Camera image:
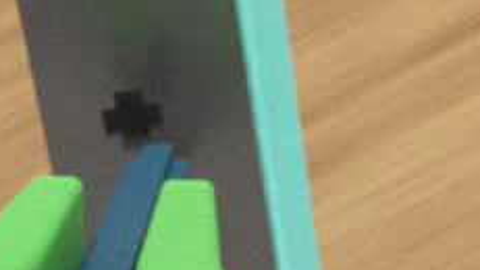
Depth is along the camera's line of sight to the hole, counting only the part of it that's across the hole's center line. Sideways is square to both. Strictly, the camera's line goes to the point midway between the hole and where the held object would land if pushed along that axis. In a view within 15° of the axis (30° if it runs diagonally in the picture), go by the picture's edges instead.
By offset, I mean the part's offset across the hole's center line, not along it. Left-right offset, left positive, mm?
-6 mm

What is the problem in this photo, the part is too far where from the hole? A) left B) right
B

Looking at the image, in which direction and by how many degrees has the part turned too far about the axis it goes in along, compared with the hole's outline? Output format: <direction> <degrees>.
clockwise 9

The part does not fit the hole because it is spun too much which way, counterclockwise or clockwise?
clockwise

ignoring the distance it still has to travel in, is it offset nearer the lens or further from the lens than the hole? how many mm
further from the lens, 5 mm

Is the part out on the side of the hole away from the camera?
Yes

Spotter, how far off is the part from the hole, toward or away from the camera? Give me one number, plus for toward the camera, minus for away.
-5 mm
